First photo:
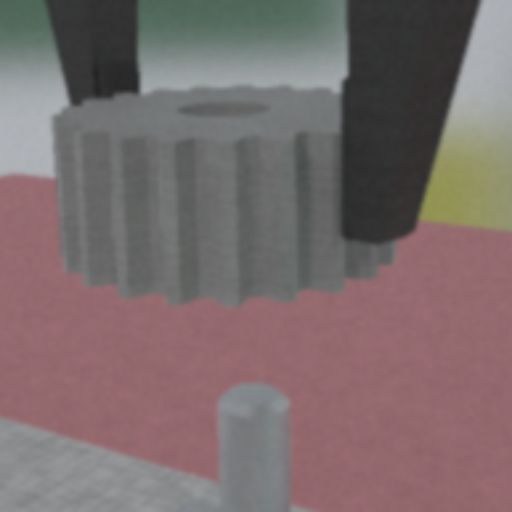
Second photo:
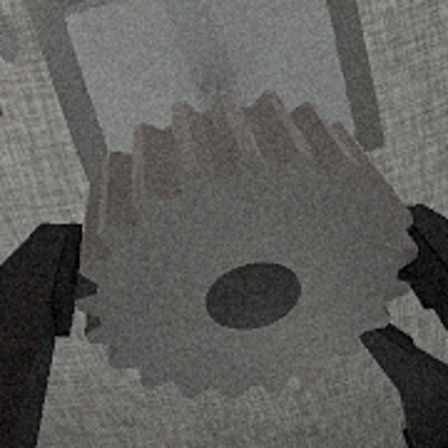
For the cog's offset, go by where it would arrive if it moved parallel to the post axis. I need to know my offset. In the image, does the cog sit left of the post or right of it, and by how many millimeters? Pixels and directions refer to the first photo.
Left of it, 3.4 mm

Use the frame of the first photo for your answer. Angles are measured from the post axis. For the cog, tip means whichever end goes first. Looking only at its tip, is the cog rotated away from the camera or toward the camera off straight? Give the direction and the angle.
Away from the camera, 2°

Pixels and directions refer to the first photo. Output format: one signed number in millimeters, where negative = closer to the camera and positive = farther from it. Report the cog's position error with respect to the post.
3.5

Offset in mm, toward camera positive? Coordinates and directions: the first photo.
-3.5 mm

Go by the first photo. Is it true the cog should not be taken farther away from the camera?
Yes
